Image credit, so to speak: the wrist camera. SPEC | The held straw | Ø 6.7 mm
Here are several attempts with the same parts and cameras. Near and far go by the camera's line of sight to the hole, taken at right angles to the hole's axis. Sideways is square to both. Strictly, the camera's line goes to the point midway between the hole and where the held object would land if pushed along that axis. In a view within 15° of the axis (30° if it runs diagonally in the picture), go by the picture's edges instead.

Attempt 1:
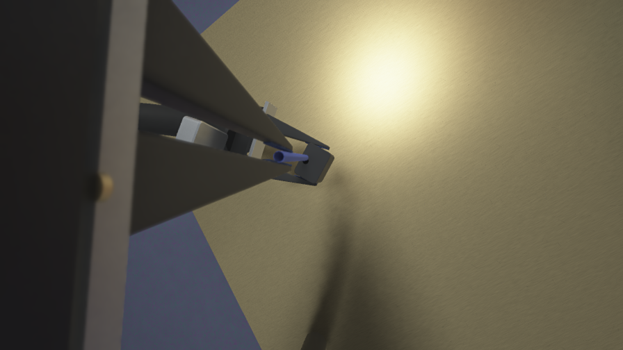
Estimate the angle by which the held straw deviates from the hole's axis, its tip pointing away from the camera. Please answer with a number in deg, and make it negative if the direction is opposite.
9.4
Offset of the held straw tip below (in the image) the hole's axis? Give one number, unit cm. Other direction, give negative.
-0.4
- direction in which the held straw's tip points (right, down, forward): [0.10, -0.08, 0.99]

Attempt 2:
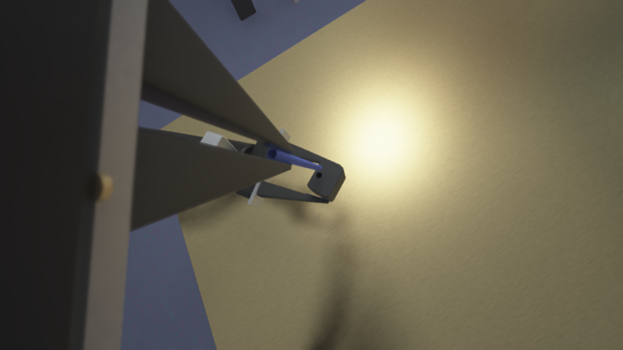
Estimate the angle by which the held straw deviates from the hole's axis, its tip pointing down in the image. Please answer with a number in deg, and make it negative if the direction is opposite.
-14.6
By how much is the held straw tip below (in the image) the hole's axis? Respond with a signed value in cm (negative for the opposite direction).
-0.5
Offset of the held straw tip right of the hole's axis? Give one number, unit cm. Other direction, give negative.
0.3
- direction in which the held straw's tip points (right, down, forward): [0.26, 0.04, 0.96]

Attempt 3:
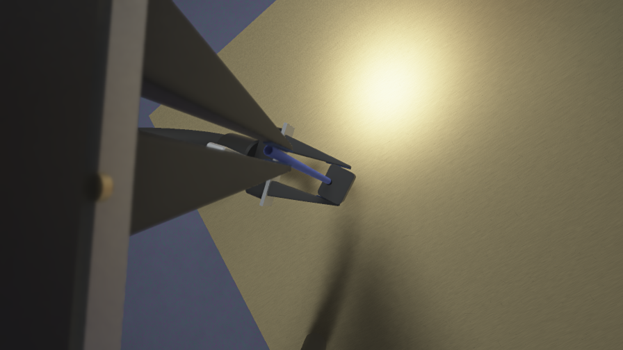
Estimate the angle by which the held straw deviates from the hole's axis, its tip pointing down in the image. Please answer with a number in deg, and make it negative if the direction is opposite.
8.0
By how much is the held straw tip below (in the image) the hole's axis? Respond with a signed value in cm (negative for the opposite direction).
-0.1
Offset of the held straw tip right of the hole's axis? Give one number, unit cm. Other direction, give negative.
0.1
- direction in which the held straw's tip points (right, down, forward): [0.36, 0.18, 0.92]

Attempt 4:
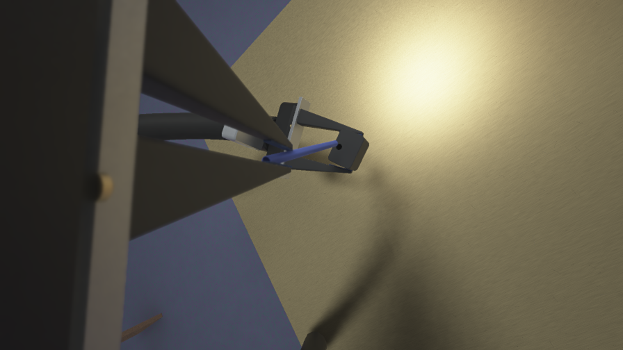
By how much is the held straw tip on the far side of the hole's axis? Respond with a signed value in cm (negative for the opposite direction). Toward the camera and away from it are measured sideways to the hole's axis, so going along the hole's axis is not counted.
0.1
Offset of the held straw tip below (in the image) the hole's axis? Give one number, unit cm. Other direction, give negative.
-0.1
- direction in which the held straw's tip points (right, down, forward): [0.44, -0.22, 0.87]

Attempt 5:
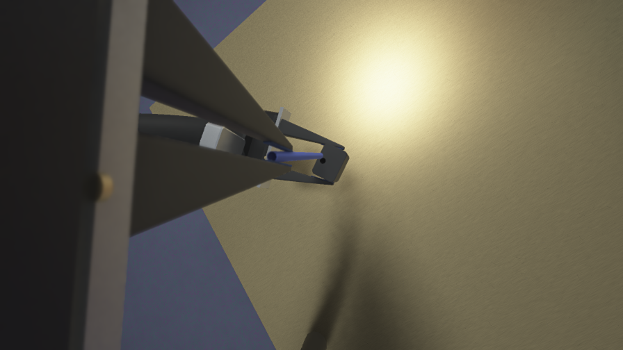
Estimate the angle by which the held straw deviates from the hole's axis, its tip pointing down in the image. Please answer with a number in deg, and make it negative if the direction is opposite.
-7.6
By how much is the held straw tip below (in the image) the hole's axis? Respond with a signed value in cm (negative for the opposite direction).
-0.4
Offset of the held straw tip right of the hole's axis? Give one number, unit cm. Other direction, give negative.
0.0
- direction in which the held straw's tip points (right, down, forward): [0.27, -0.10, 0.96]

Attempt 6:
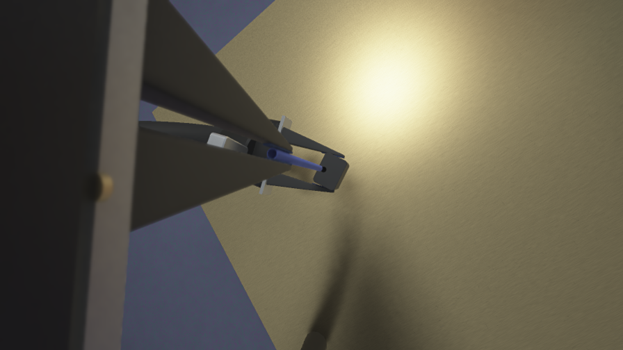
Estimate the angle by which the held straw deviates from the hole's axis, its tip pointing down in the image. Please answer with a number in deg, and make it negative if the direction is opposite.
0.0
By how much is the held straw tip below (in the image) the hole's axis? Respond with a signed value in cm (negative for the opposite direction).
0.0
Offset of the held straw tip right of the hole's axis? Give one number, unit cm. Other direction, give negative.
0.0
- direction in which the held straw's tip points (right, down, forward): [0.26, 0.04, 0.96]

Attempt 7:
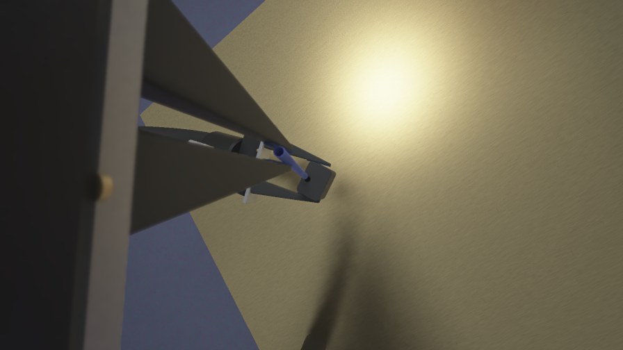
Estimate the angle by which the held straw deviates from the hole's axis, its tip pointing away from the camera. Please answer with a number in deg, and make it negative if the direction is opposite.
9.4
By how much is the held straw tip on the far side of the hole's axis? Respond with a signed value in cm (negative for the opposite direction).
0.1
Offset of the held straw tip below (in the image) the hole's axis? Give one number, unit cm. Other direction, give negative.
-0.3
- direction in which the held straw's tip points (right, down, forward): [0.09, 0.12, 0.99]

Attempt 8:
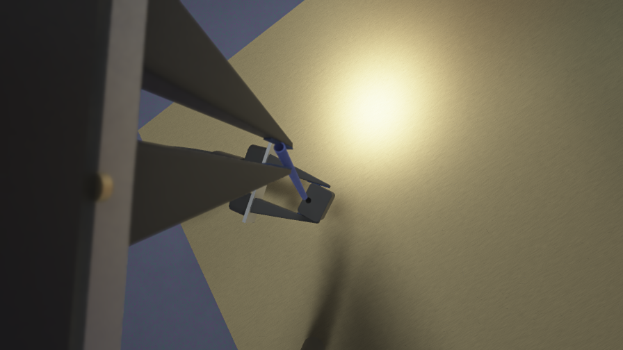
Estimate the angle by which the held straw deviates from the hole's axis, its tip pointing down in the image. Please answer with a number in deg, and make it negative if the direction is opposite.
13.3
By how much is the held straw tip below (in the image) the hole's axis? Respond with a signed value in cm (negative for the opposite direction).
-0.4
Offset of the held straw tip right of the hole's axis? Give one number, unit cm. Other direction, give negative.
0.0
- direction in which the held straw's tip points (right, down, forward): [0.09, 0.34, 0.94]
